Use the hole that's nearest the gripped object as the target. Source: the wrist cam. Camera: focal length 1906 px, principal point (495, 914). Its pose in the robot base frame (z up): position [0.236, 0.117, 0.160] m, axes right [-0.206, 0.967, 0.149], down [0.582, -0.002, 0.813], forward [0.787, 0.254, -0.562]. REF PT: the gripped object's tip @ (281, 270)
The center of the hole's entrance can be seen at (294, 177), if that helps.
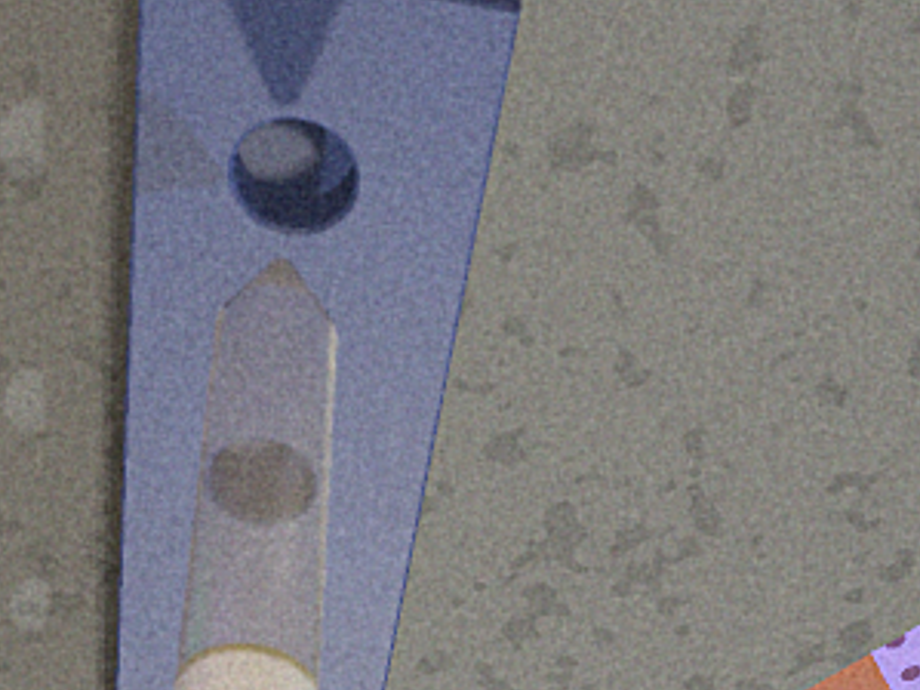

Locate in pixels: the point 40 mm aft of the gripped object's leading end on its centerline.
(255, 591)

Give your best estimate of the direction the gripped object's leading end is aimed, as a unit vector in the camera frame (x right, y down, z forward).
[-0.02, -0.81, 0.59]

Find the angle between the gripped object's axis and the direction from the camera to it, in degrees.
36 degrees

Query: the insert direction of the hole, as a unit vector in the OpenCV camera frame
[-0.02, -0.81, 0.59]

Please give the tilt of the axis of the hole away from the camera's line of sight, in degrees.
33 degrees

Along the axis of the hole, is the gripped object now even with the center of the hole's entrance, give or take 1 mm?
no

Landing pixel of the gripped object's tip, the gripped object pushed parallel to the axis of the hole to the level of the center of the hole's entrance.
(286, 204)

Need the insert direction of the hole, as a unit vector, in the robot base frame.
[0.00, 0.13, -0.99]

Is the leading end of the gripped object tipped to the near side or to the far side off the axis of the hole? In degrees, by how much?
0 degrees

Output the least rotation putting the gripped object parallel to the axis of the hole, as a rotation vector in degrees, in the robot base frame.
[0, 0, 0]

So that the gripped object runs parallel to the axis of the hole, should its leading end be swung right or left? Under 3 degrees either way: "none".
none

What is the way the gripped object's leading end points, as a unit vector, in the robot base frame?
[0.00, 0.13, -0.99]

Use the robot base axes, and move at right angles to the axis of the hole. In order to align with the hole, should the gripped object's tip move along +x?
no

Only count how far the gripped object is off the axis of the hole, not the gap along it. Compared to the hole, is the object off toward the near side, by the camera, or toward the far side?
Toward the far side, 2.8 mm.

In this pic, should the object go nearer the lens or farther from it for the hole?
Nearer

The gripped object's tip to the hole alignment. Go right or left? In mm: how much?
right, 0.5 mm
